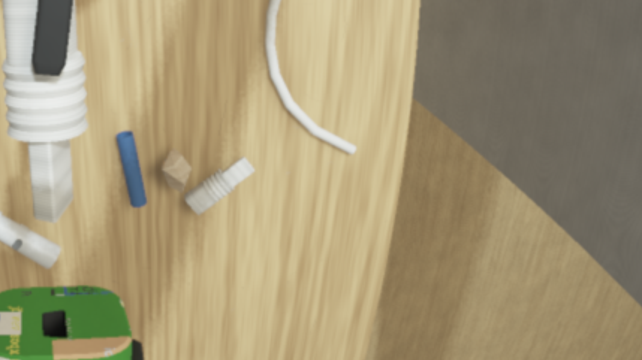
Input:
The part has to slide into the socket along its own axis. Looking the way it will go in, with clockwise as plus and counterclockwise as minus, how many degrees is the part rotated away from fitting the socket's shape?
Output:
+20.9°

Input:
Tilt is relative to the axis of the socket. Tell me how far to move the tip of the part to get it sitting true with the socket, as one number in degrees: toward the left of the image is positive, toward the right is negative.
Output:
2.7°

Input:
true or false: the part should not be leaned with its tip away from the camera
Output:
true
